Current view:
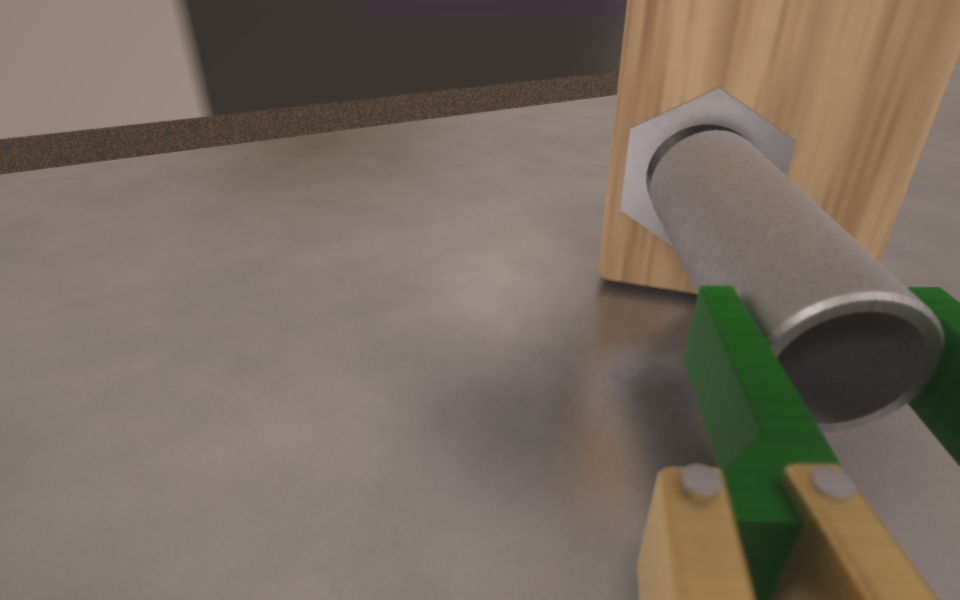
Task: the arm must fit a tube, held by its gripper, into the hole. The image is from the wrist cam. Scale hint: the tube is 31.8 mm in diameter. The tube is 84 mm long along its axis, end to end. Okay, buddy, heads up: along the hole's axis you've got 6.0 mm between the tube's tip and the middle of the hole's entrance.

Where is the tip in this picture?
[705, 183]

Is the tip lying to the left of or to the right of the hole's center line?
Right

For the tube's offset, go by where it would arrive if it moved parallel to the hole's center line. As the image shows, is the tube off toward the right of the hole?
Yes

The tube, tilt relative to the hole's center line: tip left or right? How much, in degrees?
Left, 17°

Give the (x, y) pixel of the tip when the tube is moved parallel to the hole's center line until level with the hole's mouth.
[705, 177]

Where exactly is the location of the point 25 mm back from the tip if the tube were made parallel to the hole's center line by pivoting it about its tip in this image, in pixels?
[703, 215]

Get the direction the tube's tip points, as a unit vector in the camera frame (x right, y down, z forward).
[0.04, -0.55, 0.84]

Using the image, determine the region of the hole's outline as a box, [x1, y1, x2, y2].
[646, 124, 760, 227]

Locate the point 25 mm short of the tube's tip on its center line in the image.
[733, 221]

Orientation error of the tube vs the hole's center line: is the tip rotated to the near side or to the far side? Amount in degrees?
Near side, 5°

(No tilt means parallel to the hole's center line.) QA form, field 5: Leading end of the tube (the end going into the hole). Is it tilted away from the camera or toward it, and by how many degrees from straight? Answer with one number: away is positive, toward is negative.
-5°

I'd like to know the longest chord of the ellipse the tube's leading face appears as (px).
118 px

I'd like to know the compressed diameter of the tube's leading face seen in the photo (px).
94 px

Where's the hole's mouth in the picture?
[701, 178]

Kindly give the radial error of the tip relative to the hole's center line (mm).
1.2 mm
